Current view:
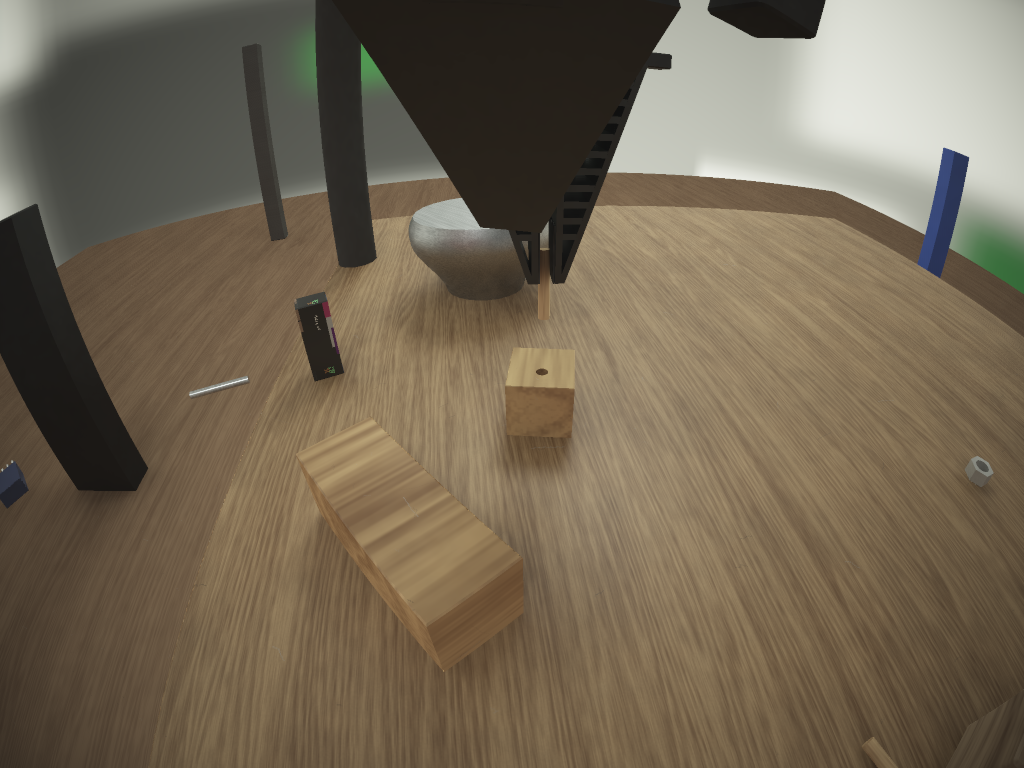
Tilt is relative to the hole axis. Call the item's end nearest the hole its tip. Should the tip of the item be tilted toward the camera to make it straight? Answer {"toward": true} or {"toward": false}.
{"toward": false}
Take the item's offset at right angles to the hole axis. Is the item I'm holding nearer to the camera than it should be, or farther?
It's nearer than it should be.
